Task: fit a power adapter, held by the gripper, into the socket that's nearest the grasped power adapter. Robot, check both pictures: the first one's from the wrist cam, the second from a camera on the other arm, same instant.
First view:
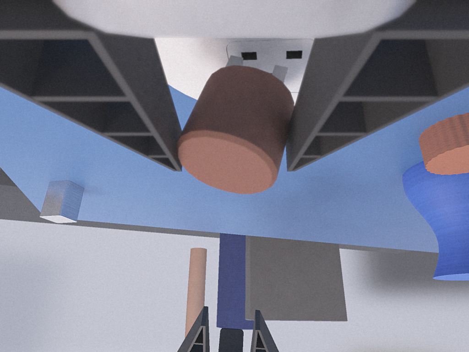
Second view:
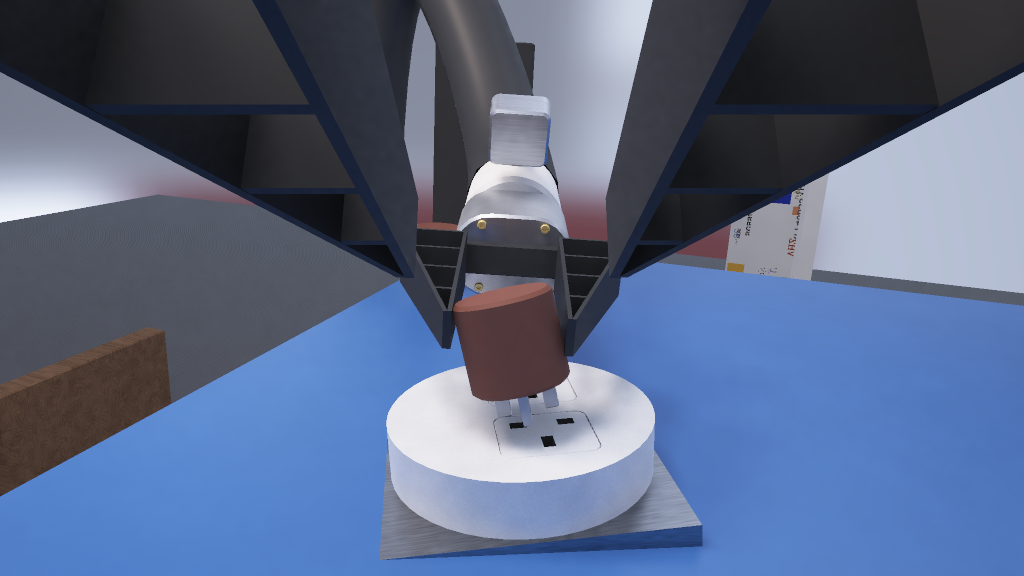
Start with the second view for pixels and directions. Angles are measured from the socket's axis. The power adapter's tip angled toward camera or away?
toward
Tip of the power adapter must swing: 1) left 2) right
1
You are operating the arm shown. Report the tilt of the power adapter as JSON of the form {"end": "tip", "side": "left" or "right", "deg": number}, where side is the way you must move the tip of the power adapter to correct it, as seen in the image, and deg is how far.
{"end": "tip", "side": "left", "deg": 11}
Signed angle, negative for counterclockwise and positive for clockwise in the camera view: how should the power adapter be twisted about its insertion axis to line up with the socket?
-8°
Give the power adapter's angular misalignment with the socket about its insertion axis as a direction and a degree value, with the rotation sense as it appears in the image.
clockwise 8 deg
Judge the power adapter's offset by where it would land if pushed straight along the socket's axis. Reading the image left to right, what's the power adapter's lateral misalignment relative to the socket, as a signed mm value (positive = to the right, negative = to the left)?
-7.2 mm
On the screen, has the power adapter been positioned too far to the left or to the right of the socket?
It has been positioned too far to the left.
